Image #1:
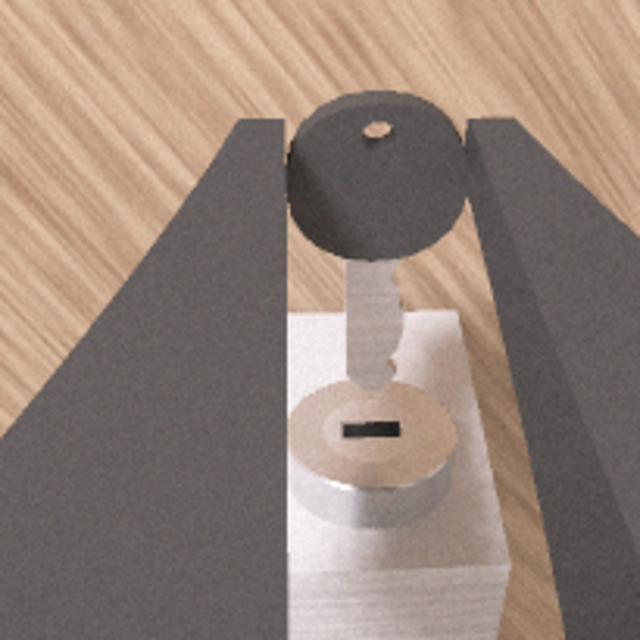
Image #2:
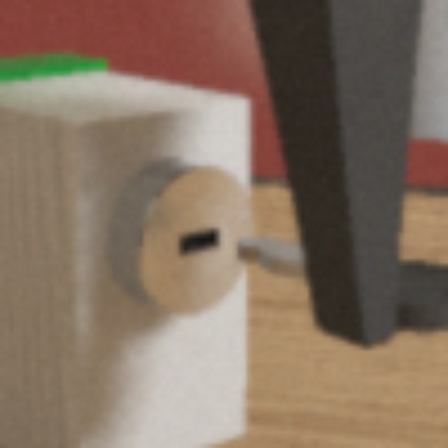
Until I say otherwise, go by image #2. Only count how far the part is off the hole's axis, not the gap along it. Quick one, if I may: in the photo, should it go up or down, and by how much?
Down, 1.1 mm
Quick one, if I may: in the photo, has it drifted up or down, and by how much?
Up, 1.1 mm
